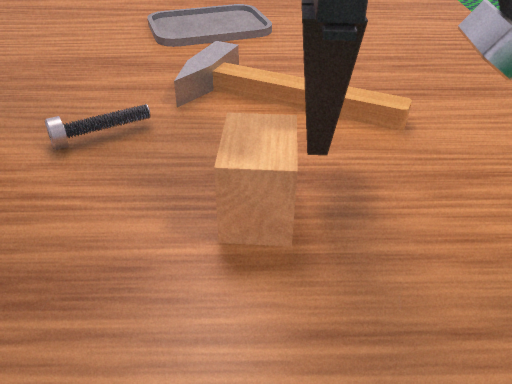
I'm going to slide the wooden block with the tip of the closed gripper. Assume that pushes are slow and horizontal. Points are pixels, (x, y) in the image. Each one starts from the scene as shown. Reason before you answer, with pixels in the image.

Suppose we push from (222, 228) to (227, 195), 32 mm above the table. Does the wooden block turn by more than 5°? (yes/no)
Center of mass: (258, 177)
Looking along the push, its line passes 22 mm left of the center of mass.
Pushing on the left turns it clockwise.
Answer: yes

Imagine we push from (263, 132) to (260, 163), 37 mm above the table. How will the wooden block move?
Center of mass: (258, 177)
The line of the push goes through the center of mass.
That leaves almost no lever to turn it.
Answer: It slides along with almost no turn.
